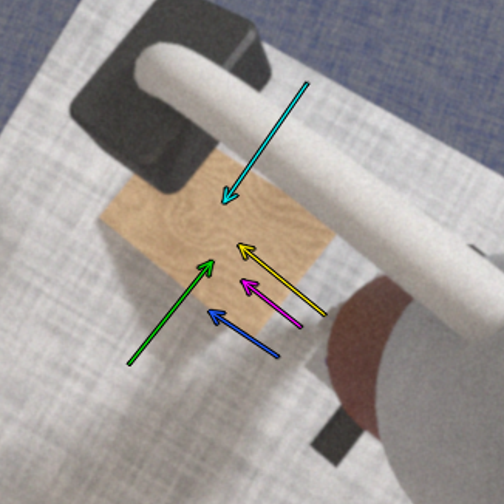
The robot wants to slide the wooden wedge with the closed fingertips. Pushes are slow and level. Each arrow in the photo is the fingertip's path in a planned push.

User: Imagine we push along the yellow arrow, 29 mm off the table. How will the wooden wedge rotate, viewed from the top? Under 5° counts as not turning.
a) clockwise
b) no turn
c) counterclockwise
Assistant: b
